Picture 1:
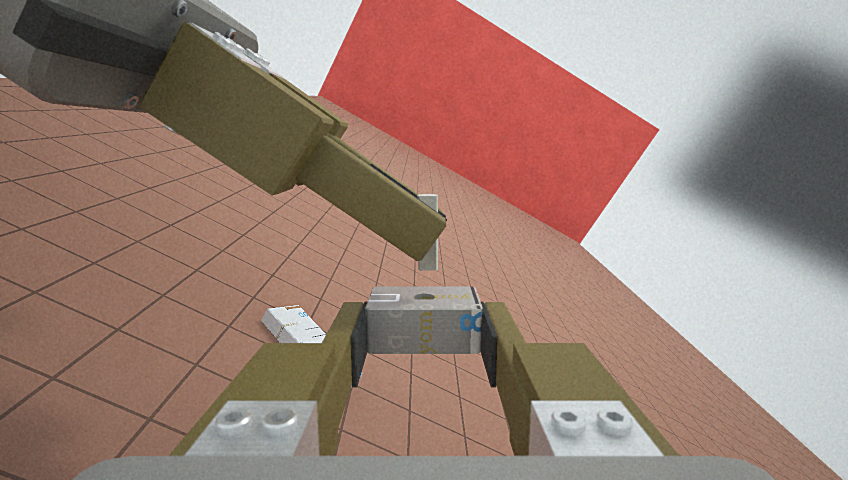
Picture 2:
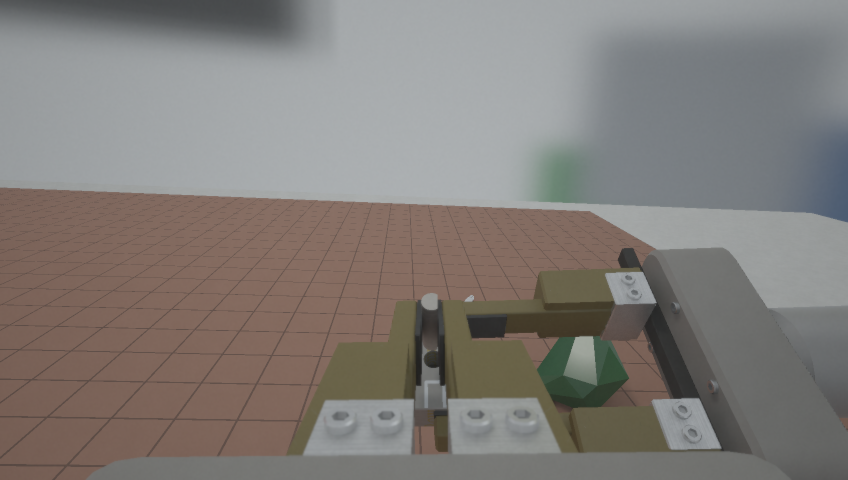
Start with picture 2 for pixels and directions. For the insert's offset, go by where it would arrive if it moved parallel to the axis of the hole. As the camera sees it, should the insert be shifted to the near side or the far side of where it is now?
the near side

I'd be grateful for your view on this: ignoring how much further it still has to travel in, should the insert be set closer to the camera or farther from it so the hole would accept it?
closer
